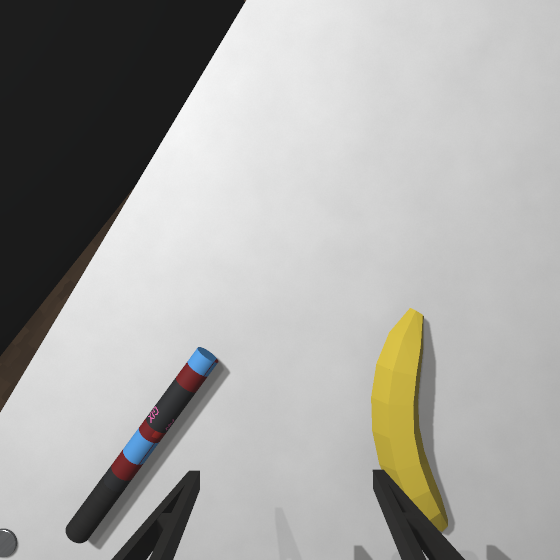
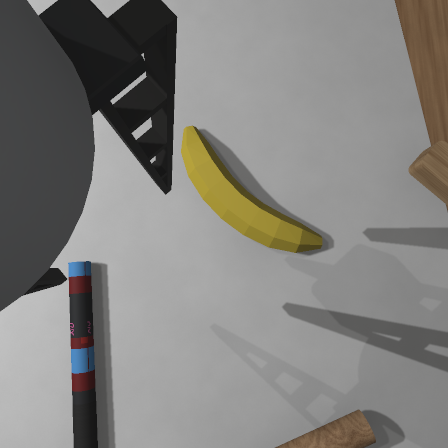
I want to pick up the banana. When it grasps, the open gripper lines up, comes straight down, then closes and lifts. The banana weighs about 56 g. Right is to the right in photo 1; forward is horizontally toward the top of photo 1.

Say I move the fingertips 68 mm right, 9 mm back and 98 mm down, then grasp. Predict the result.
It's held firmly, and lifts cleanly.

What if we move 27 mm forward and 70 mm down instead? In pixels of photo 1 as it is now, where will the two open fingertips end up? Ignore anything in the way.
(228, 362) and (344, 362)

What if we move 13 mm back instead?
(200, 513) and (372, 512)
